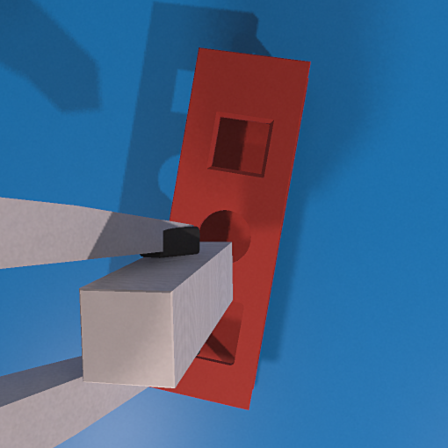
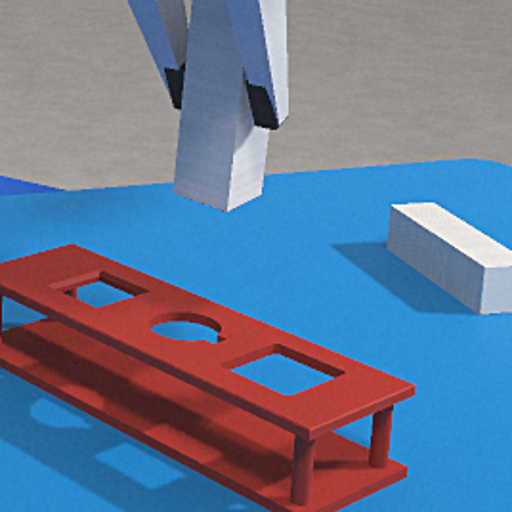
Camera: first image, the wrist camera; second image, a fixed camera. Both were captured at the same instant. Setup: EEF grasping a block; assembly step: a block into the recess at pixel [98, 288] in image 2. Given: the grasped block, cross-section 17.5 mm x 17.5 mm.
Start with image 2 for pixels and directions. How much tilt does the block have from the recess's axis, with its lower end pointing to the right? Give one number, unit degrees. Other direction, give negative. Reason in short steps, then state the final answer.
Lower end at [217, 194]
30 mm back along its center line: [228, 91]
If it were straight, that would be at [223, 89]
The difference has a component of 4.7 px to the right
At about 3.77 px/mm, that's 4.7 / 3.77 = 1.2 mm
Its upper end leans asin(1.2 / 30) = 2° that way, so its lower end points to the left
=> -2
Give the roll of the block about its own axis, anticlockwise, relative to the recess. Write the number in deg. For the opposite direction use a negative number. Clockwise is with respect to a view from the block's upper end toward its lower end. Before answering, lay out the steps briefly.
Across its lower end, its midline runs from [190, 185] to [244, 204]
Matched to the recess, that would run from [193, 184] to [240, 205]
So it's rolled about 10° anticlockwise
=> 10
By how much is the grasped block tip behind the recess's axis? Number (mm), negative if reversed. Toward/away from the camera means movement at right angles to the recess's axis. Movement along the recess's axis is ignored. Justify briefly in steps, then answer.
Lower end at [217, 194], recess at [98, 288]
Gap along the axis ≈ 41.6 mm
Pushed straight in, it lands at [208, 334]
Its miss has a component of 39.1 px toward the viewer
Scale that way ≈ 1.3 px/mm
Offset = 39.1 / 1.3 = 30.1 mm
=> -30.1
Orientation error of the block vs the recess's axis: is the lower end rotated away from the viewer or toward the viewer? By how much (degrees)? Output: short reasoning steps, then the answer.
If it were straight, the block would be seen about 72° from end-on
It's seen about 68° from end-on
Its upper end leans 72 - 68 = 4° toward the viewer, so its lower end points away from the viewer
=> 4 deg away
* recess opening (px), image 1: [240, 144]
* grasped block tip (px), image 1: [204, 270]
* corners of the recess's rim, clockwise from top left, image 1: [219, 115], [269, 122], [260, 173], [210, 165]
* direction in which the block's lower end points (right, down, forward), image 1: [0.20, -0.09, 0.98]
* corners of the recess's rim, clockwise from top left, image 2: [53, 285], [99, 272], [144, 290], [97, 305]
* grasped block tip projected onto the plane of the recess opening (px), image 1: [222, 259]
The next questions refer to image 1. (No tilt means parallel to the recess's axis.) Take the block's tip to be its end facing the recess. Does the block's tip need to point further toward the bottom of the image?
Yes
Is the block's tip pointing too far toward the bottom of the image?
No
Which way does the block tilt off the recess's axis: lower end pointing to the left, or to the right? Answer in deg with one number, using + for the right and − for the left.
3
